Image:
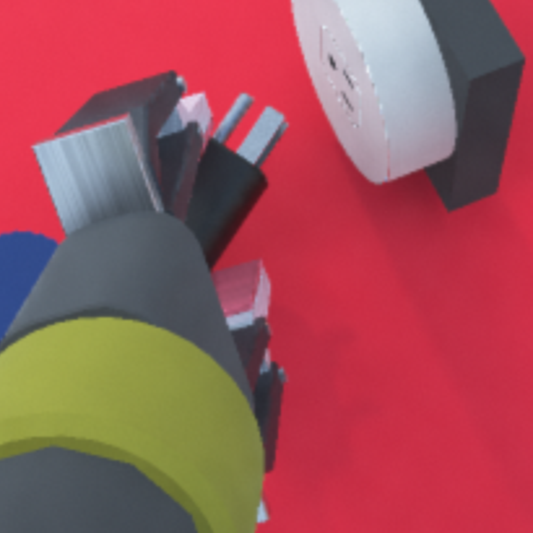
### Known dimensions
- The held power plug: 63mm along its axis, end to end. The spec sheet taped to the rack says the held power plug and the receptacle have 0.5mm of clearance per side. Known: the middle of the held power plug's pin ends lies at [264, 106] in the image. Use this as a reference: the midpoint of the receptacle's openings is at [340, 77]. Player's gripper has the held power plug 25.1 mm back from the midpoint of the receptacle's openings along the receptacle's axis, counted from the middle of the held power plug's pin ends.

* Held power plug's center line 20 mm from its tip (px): [227, 161]
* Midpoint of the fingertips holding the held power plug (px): [205, 201]
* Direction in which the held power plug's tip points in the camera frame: [0.55, -0.83, 0.10]
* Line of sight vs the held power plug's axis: 83°
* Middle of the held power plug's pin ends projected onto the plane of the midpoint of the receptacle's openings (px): [340, 76]

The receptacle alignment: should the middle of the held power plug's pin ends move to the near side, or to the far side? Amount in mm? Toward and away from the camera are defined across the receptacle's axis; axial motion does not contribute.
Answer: Hard to tell from this view: somewhere between 5 mm to the near side and 9 mm to the far side. I'd look again from closer, or from another side.

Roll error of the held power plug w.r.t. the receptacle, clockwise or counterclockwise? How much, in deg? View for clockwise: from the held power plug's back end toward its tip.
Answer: Clockwise, 13°
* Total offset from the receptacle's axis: 0 mm
